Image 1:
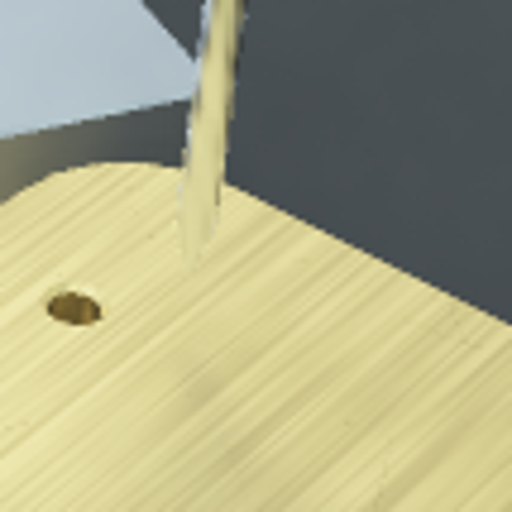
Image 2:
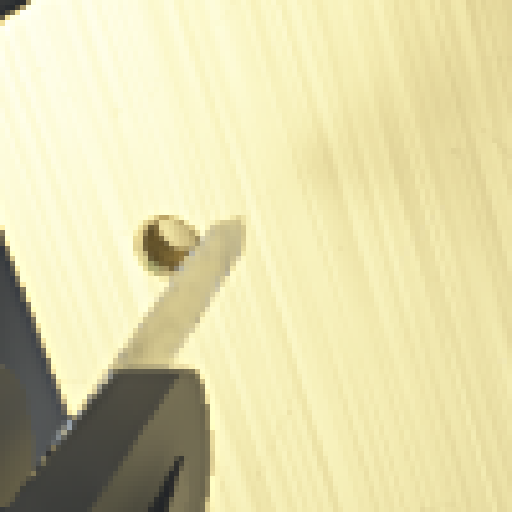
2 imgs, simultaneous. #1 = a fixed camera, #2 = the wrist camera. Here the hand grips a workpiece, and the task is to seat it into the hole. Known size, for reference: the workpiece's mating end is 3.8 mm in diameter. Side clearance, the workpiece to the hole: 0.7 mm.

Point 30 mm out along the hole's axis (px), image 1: (104, 56)
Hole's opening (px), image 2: (167, 247)
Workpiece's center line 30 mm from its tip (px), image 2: (147, 356)
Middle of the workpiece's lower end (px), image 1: (188, 275)
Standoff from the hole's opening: 7.0 mm

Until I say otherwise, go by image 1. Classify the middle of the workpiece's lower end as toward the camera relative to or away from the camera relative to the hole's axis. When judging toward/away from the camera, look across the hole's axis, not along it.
Toward

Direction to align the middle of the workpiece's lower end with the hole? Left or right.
Left
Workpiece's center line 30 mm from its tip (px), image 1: (223, 20)

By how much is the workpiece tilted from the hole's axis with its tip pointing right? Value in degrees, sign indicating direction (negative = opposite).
0
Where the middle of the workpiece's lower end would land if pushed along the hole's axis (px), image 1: (180, 331)
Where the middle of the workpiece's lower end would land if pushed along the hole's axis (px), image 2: (257, 192)
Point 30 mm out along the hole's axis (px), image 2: (67, 382)
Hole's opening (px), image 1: (75, 303)
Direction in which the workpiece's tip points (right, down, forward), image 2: [0.01, -0.34, 0.94]
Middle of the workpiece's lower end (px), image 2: (240, 218)

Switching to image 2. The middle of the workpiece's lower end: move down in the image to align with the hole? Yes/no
Yes

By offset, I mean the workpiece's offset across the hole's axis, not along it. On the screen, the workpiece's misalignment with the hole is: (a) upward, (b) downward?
(a) upward
